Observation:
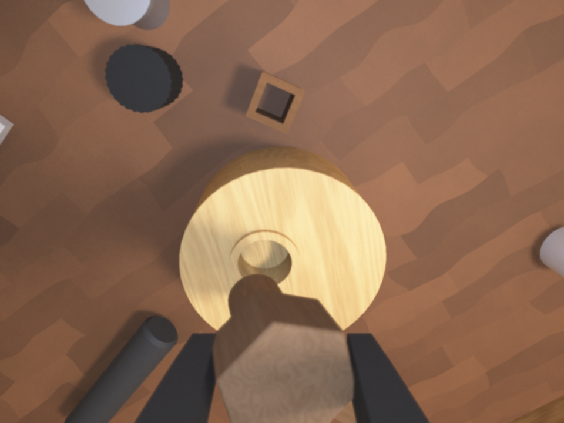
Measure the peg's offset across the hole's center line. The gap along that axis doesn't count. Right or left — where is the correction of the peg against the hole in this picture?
Right
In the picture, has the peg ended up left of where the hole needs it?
Yes
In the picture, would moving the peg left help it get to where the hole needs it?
No
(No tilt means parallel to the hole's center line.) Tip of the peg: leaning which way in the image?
Left
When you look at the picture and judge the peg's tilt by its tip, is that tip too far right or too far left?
The tip is too far left.
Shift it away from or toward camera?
Toward
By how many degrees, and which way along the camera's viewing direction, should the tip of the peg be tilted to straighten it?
10.2° toward the camera
